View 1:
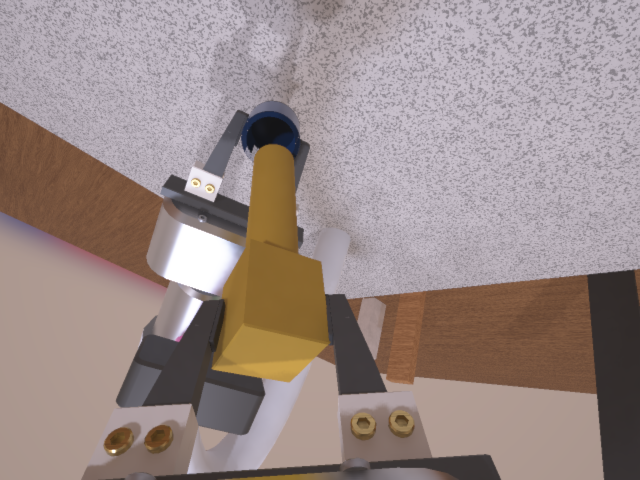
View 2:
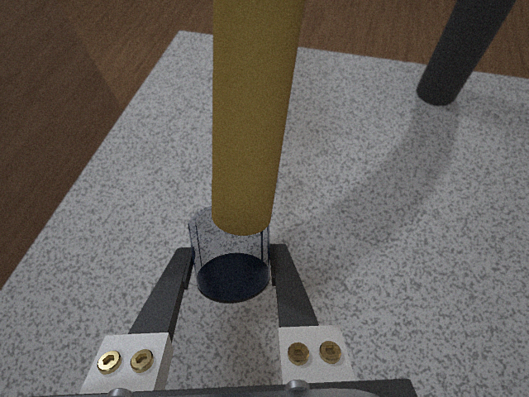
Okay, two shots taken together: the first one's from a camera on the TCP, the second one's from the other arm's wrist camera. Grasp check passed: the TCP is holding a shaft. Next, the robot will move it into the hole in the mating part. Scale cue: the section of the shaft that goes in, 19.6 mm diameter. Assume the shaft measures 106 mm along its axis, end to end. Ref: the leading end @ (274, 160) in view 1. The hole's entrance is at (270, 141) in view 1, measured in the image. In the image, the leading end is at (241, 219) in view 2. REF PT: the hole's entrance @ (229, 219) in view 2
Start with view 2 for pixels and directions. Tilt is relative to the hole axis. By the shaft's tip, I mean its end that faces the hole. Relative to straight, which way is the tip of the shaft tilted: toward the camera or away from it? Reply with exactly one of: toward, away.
away

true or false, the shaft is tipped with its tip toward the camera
false

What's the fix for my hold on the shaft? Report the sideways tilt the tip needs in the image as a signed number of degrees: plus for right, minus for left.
6°

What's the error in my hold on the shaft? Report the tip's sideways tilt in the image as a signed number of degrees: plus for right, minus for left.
-6°

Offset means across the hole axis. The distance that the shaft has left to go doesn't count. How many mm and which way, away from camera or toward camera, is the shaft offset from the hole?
7.1 mm toward the camera.

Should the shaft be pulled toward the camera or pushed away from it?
pushed

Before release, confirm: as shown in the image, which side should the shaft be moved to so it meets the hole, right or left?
Left

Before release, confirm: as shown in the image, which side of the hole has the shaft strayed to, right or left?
Right
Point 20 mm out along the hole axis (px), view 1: (268, 154)
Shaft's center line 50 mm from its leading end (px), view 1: (272, 227)
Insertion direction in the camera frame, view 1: [-0.05, -0.52, 0.85]
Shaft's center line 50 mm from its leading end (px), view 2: (254, 59)
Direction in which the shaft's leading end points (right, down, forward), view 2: [-0.11, 0.81, 0.58]
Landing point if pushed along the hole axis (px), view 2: (241, 229)
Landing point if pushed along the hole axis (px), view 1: (274, 157)
